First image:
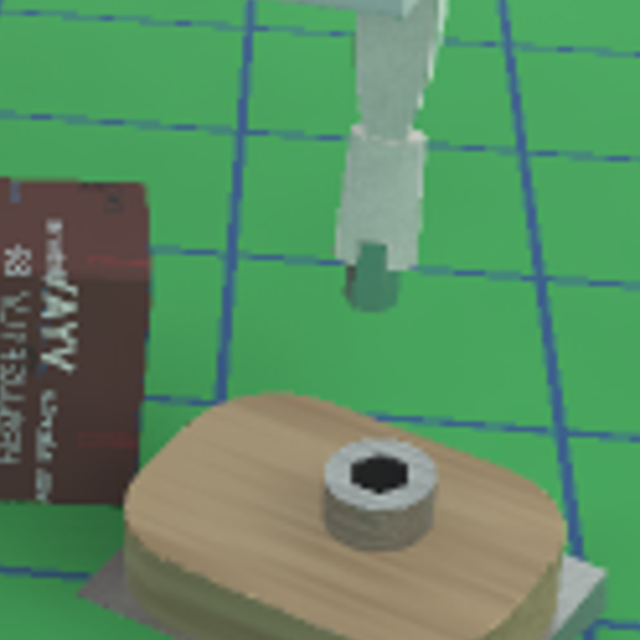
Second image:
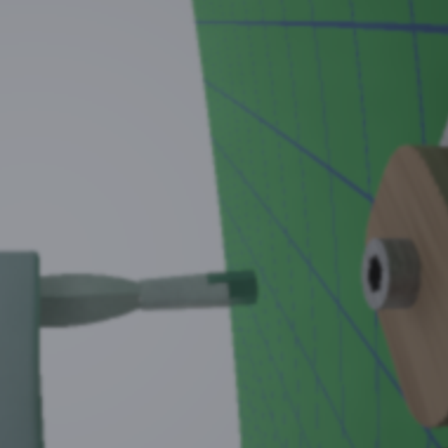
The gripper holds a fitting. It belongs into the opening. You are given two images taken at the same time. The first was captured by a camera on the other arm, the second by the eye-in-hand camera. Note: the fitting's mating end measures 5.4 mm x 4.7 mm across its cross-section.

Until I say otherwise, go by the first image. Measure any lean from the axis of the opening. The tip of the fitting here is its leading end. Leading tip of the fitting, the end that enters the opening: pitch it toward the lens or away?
Away
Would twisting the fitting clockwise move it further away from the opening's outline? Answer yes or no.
No
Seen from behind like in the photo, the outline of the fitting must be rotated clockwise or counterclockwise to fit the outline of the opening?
clockwise
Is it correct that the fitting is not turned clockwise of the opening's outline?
Yes
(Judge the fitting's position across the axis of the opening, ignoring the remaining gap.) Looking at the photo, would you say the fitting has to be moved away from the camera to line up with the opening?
No
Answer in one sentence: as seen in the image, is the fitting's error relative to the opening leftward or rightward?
Its error is leftward.
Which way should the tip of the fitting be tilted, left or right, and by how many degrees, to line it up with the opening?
Right, 3 degrees
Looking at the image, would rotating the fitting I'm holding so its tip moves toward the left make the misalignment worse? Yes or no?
Yes
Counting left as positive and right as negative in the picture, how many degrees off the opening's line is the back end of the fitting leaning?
-3°
